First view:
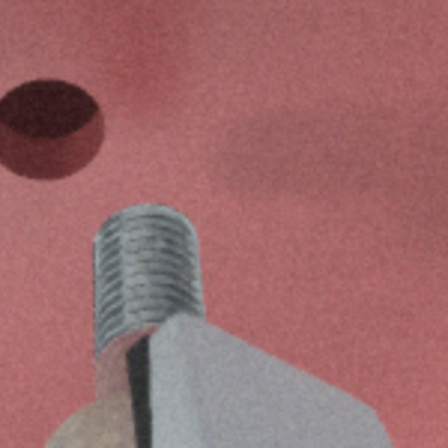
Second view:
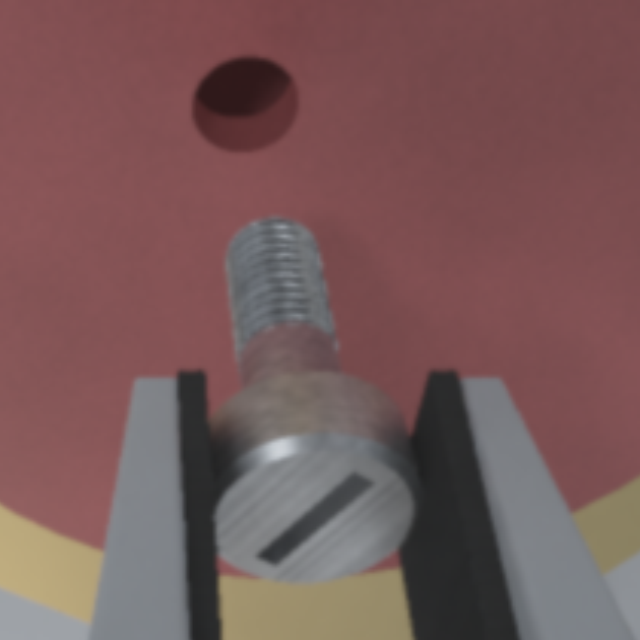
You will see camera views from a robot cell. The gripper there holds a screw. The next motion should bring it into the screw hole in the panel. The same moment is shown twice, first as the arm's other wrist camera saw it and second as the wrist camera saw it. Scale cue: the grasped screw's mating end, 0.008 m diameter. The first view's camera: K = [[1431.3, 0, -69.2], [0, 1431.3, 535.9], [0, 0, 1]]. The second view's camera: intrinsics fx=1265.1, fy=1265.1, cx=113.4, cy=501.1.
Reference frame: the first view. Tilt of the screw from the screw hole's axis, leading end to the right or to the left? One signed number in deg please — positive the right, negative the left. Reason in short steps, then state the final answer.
Leading end at (145, 243)
10 mm back along its center line: (149, 331)
If it were straight, that would be at (151, 333)
The difference has a component of 1.3 px to the left
At about 14.44 px/mm, that's 1.3 / 14.44 = 0.1 mm
Its back end leans asin(0.1 / 10) = 1° that way, so its leading end points to the right
So: 1

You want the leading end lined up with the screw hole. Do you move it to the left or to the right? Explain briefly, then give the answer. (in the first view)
Leading end at (145, 243), screw hole at (45, 131)
Gap along the axis ≈ 10.6 mm
Pushed straight in, it lands at (139, 159)
Its miss has a component of 92.5 px to the right
Scale that way ≈ 12.78 px/mm
Offset = 92.5 / 12.78 = 7.2 mm
So: Left

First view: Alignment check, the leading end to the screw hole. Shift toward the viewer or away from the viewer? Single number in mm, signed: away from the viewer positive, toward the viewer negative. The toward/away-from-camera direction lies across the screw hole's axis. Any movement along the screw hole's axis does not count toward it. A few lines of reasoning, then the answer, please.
The first view: leading end at (145, 243), screw hole at (45, 131)
The second view: leading end at (271, 253), screw hole at (245, 106)
Let g be the gap along the axis, d the offset away from the first view's camera, and s the offset to the right in the first view
s ≈ 7.2 mm
In the first view it looks 8.2 mm out along the axis: 0.56 g + 0.83 d - 0.05 s = 8.2
In the second view it looks 0.6 mm across the axis (right is positive): -0.89 d + 0.46 s = 0.6
Solving: g = 10.8 mm, d = 3.0 mm
So: -3.0
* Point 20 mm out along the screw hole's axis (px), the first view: (45, 299)
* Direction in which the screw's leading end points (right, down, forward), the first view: [0.06, -0.75, 0.66]
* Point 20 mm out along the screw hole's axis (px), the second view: (263, 247)
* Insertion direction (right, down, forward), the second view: [0.00, -0.75, 0.67]
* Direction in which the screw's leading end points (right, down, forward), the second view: [-0.01, -0.73, 0.68]
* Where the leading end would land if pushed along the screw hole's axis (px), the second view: (261, 181)

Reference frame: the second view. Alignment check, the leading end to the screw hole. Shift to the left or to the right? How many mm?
Left, 0.5 mm

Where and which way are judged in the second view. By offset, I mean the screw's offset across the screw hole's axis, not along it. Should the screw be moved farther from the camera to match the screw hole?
No
